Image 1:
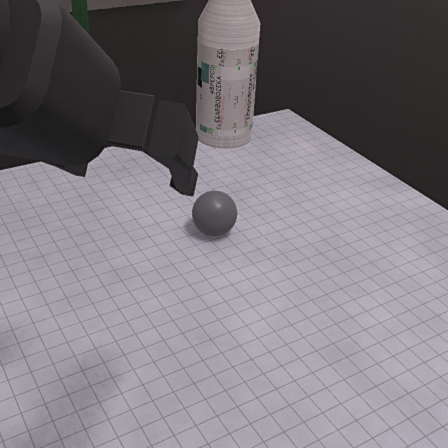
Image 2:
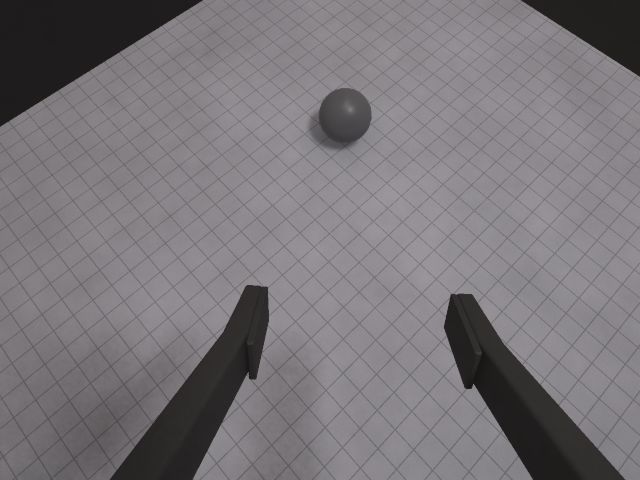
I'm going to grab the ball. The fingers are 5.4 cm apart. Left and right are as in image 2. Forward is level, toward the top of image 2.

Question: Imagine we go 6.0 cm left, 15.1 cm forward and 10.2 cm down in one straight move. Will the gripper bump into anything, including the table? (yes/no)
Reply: no
